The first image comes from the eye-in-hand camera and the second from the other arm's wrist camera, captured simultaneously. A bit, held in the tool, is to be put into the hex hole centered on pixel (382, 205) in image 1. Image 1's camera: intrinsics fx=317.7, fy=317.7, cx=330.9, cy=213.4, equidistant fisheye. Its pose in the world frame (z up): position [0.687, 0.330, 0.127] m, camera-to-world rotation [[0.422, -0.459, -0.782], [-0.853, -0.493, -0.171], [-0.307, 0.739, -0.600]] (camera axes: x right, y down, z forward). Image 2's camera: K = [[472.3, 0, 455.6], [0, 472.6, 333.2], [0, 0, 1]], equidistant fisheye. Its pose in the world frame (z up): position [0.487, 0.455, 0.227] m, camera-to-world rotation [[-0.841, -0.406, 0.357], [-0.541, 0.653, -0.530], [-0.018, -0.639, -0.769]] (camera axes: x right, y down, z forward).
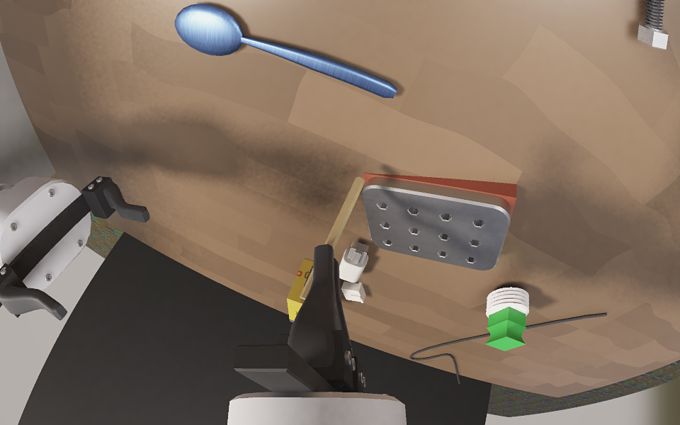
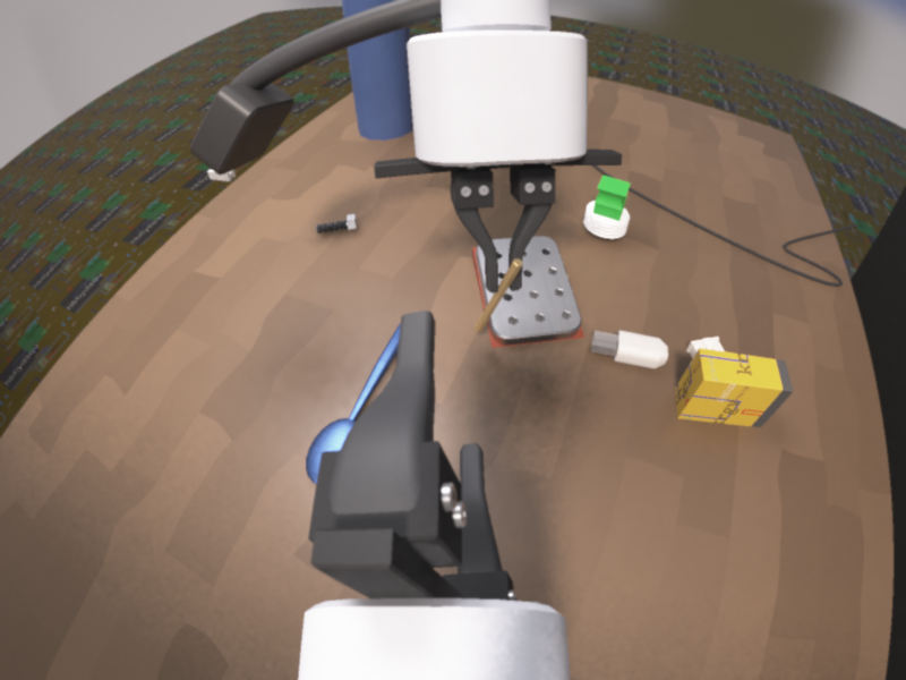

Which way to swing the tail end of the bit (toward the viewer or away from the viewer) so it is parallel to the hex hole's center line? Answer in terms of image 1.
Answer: toward
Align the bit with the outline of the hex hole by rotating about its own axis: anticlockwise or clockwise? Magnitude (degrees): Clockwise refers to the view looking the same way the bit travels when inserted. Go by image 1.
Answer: Hard to tell from this view: somewhere between 15 degrees anticlockwise and 47 degrees anticlockwise. A closer look or another angle would help.
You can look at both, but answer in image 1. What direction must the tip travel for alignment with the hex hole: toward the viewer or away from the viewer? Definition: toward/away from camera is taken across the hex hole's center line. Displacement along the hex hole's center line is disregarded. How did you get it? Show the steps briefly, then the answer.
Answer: Image 1: tip at (360, 178), hex hole at (382, 205)
Image 2: tip at (477, 329), hex hole at (513, 320)
Let g be the gap along the axis, d the offset away from image 1's camera, and s the offset to the right in image 1
s ≈ -16.5 mm
In image 1 it looks -7.8 mm out along the axis: 0.78 g + 0.63 d + 0.04 s = -7.8
In image 2 it looks -19.7 mm across the axis (right is positive): 0.99 d + 0.12 s = -19.7
Solving: g = 5.3 mm, d = -17.9 mm
=> away
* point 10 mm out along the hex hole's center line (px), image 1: (376, 218)
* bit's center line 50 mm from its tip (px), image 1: (318, 269)
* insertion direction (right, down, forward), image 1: [0.42, -0.72, 0.55]
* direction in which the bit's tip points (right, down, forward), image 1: [0.41, -0.86, 0.31]
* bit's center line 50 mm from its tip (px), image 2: (507, 280)
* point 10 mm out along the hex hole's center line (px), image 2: (514, 310)
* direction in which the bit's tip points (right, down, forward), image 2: [-0.26, 0.49, 0.83]
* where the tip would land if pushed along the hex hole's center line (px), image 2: (477, 334)
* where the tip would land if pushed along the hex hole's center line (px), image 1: (364, 172)
